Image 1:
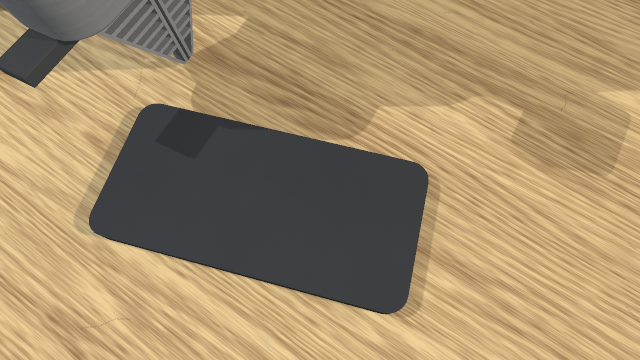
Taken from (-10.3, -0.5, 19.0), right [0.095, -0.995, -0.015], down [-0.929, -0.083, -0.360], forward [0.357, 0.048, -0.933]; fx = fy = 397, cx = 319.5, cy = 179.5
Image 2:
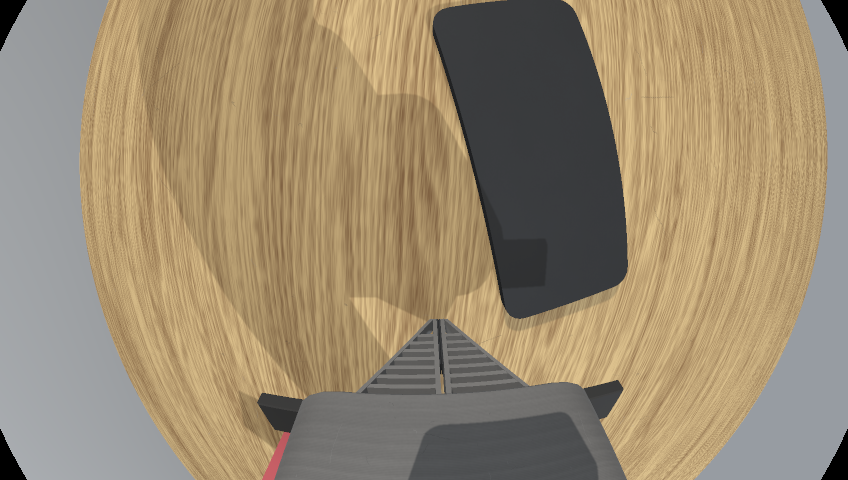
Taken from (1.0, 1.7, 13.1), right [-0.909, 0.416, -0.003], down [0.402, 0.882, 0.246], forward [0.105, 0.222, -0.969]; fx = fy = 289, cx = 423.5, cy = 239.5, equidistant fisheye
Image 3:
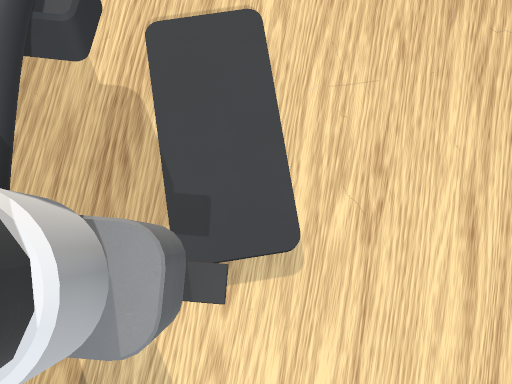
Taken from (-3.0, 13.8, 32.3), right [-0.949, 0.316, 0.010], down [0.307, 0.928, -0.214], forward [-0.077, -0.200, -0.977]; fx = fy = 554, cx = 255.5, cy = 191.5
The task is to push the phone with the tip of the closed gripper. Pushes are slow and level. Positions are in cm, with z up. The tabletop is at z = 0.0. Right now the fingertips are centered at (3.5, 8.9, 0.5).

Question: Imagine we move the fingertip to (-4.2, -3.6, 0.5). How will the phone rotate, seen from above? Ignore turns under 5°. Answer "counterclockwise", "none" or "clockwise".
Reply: clockwise
